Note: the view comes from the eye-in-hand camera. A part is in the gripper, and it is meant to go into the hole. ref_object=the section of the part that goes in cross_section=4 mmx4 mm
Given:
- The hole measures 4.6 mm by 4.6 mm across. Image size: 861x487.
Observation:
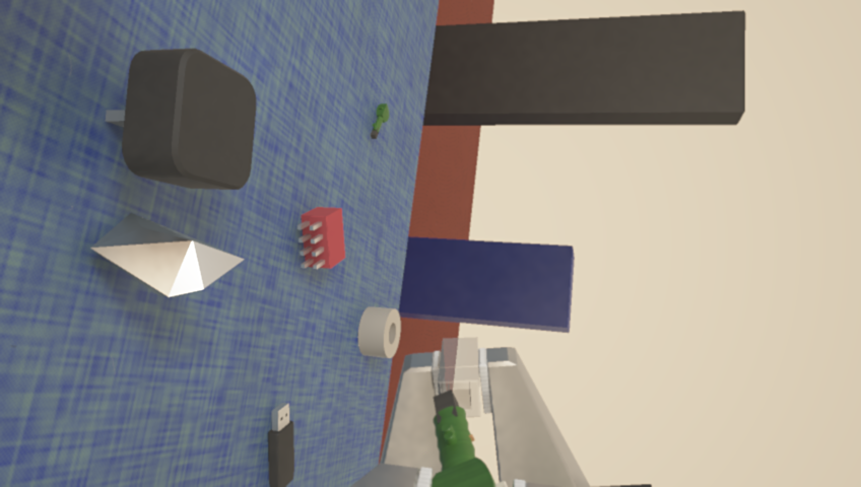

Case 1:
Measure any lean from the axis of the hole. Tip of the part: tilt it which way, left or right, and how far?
10° to the right
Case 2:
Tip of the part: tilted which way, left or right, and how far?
10° to the left
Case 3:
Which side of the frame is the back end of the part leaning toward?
Right
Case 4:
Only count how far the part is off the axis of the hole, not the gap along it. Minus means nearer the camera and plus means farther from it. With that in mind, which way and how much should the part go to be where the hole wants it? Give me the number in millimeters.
+2.2 mm
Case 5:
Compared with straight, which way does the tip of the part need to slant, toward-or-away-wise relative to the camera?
Away from the camera
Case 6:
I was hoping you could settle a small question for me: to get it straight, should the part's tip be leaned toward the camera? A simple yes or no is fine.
No
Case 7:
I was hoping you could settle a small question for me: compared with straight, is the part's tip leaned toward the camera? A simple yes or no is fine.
Yes
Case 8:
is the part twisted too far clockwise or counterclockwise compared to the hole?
counterclockwise
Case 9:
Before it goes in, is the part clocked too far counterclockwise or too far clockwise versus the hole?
counterclockwise
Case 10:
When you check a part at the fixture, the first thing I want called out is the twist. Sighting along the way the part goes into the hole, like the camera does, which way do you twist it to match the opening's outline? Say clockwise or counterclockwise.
clockwise
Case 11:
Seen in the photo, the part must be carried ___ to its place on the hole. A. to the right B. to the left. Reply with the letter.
A
